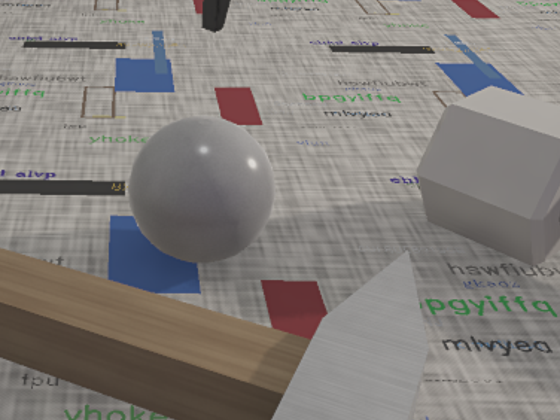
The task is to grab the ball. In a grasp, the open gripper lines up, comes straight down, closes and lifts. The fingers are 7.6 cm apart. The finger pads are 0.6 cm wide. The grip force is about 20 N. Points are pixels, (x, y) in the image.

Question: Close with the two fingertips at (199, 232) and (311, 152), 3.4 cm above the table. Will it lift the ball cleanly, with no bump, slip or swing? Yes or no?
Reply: No
